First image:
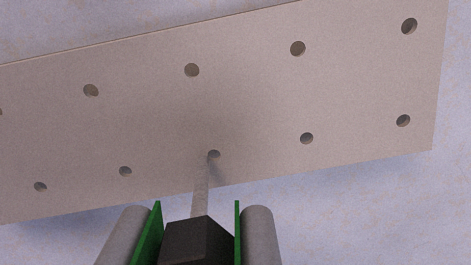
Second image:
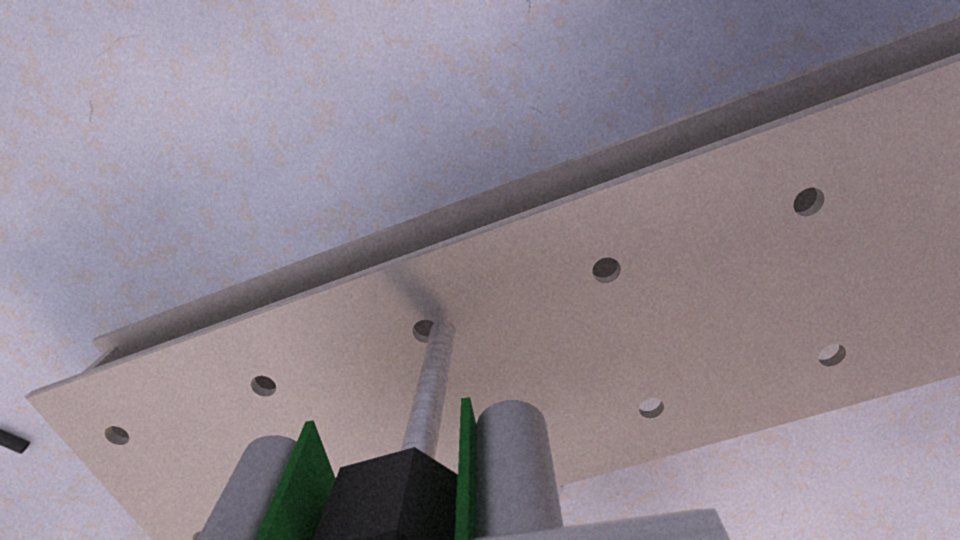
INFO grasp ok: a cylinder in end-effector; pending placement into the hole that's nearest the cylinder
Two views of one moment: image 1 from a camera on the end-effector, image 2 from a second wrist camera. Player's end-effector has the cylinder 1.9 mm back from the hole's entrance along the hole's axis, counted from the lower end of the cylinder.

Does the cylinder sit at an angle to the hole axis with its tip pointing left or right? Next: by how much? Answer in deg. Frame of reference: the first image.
Left, 2°

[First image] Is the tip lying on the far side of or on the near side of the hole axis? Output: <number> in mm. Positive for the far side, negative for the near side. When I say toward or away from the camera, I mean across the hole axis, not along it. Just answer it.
1

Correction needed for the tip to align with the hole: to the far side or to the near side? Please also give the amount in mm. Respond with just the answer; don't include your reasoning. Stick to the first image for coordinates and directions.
Near side, 1 mm

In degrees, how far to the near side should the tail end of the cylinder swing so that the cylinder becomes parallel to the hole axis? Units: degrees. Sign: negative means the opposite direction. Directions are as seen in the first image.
0
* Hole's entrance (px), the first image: [214, 155]
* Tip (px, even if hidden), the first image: [203, 159]
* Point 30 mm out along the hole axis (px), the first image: [208, 205]
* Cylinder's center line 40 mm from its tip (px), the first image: [196, 238]
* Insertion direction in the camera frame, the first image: [-0.02, -0.41, 0.91]
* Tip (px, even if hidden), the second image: [443, 329]
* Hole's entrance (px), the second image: [425, 331]
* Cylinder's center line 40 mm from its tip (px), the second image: [409, 495]
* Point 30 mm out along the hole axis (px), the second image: [405, 437]
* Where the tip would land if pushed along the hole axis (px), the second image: [444, 324]
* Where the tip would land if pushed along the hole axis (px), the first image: [204, 157]
